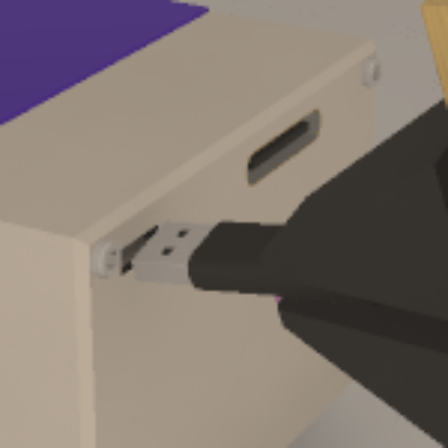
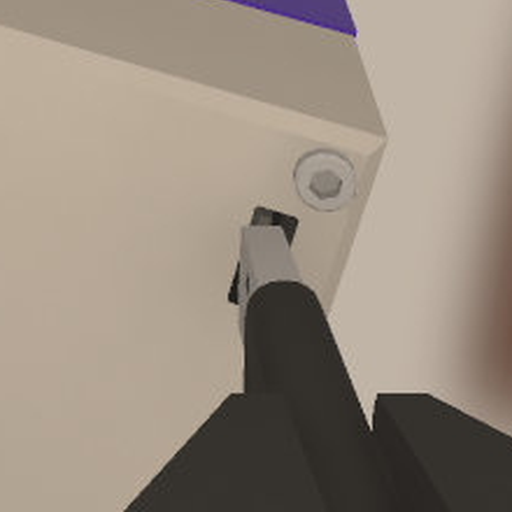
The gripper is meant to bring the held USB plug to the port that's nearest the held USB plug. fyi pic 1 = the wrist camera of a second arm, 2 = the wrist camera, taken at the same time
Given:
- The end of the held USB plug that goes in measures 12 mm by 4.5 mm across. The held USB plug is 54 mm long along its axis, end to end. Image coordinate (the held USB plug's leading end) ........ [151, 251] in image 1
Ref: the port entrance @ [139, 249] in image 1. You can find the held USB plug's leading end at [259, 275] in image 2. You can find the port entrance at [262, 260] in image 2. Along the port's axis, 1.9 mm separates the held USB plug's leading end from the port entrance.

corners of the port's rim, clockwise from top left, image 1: [119, 250], [158, 223], [158, 249], [120, 276]
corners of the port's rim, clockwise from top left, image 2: [255, 204], [299, 218], [268, 315], [226, 301]
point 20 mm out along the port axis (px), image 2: [260, 381]
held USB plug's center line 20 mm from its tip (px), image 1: [248, 257]
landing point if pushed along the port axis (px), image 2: [259, 266]

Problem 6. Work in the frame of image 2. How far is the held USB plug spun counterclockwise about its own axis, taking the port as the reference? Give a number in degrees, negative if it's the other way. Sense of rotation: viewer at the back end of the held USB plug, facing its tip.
14

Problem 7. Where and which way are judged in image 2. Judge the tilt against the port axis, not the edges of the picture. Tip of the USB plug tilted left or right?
Left
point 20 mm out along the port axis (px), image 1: [240, 273]
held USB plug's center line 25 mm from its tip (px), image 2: [311, 450]
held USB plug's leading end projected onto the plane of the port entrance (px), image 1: [141, 248]
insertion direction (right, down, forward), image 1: [-0.91, -0.17, 0.39]

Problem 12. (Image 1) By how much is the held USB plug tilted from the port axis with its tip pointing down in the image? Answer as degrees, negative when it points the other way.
8

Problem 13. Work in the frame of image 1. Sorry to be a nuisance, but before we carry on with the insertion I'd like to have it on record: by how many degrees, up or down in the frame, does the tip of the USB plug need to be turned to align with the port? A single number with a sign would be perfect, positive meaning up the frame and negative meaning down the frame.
+8°
